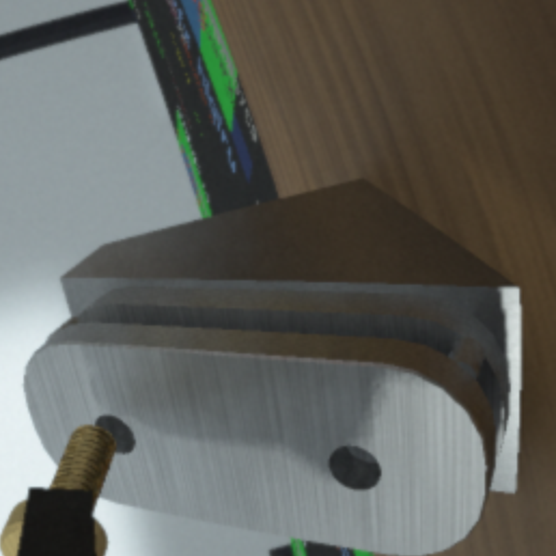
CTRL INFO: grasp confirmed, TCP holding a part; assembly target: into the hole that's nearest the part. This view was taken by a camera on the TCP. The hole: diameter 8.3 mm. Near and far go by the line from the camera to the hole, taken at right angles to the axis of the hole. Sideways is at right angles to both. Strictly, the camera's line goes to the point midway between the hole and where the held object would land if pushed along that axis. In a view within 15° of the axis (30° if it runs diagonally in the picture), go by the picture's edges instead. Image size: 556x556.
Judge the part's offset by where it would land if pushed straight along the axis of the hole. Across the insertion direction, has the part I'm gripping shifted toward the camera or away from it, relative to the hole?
It has shifted toward the camera.
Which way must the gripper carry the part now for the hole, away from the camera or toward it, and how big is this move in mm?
Away from the camera, 4.0 mm.
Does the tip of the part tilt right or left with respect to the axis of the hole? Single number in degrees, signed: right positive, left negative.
-16
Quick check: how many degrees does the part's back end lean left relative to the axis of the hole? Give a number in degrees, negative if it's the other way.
-16
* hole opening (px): (114, 434)
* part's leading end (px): (94, 441)
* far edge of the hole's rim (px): (104, 445)
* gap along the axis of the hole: 7.4 mm
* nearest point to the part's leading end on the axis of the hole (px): (91, 459)
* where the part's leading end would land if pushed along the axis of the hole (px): (117, 416)
